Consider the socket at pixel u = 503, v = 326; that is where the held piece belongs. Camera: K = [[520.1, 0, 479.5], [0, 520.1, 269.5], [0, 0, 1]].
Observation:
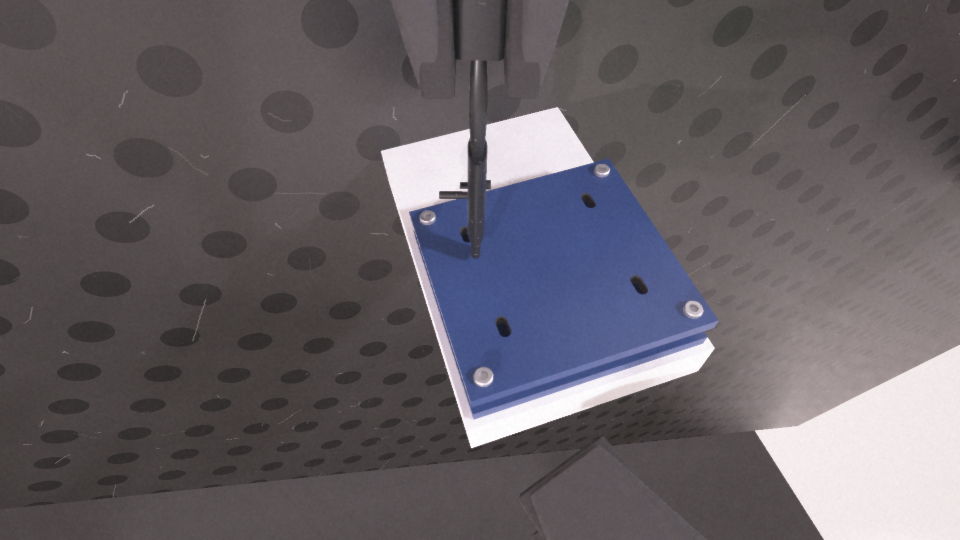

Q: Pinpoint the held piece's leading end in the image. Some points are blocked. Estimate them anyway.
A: [475, 251]
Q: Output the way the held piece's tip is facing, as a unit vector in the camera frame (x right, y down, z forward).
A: [-0.02, 0.64, 0.77]
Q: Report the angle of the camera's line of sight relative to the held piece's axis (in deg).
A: 42
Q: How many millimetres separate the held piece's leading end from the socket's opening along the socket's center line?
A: 2 mm
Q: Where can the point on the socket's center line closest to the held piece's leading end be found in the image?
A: [503, 322]
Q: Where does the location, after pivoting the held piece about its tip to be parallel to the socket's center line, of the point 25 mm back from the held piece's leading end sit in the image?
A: [471, 198]
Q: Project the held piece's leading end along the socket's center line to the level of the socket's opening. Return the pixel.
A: [476, 255]
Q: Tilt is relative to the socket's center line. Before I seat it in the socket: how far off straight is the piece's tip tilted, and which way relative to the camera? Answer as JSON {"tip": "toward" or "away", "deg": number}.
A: {"tip": "toward", "deg": 5}
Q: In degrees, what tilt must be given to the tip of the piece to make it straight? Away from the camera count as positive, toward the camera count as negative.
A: +5°
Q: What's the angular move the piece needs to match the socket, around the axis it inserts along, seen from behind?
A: 18 degrees counterclockwise
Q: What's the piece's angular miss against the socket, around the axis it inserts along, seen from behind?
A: 18 degrees clockwise
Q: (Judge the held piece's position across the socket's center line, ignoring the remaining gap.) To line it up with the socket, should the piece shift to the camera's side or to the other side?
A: the camera's side
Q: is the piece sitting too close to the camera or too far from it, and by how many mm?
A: too far from the camera, 27 mm
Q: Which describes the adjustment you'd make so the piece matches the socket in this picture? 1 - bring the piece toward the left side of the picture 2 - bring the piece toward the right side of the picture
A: 2
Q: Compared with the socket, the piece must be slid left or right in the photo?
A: Right
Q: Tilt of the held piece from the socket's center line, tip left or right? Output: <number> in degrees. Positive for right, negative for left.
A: -4
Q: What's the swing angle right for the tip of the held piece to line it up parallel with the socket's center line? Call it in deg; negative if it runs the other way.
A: 4
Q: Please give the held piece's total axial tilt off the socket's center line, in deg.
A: 6
